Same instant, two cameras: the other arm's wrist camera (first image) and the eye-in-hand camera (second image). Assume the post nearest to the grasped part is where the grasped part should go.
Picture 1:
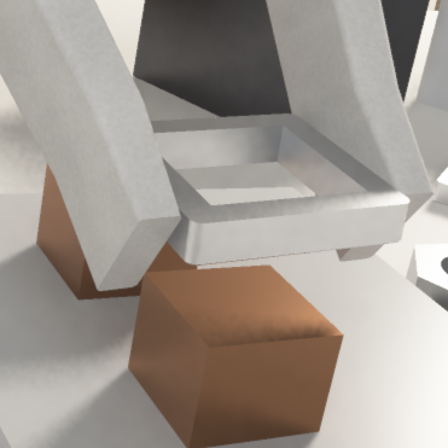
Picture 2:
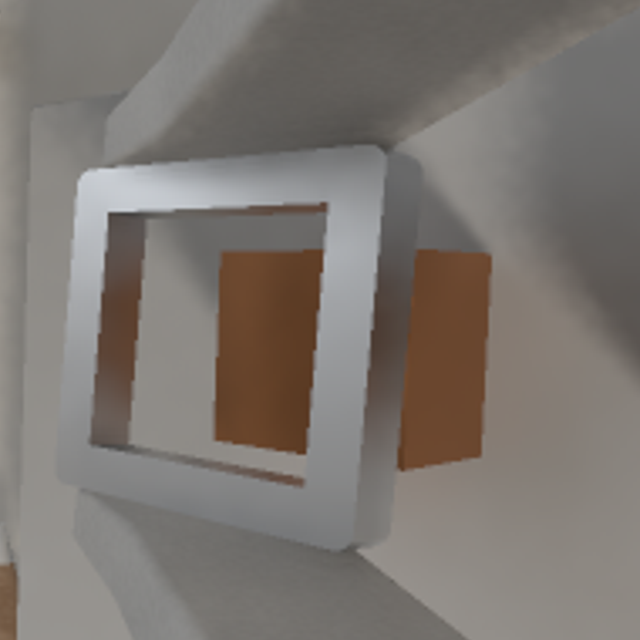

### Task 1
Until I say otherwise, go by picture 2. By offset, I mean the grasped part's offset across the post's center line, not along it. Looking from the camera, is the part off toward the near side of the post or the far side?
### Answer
Near side
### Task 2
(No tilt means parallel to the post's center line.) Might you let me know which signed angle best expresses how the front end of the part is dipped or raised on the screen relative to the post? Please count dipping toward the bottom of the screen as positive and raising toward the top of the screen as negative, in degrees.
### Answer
+4°
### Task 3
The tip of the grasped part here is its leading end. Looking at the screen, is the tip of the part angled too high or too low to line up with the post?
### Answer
Too low
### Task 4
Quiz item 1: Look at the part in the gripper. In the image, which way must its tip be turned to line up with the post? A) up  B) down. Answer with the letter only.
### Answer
A
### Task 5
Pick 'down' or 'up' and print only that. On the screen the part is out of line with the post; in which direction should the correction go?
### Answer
down
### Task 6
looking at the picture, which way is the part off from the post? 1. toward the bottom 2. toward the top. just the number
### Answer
2
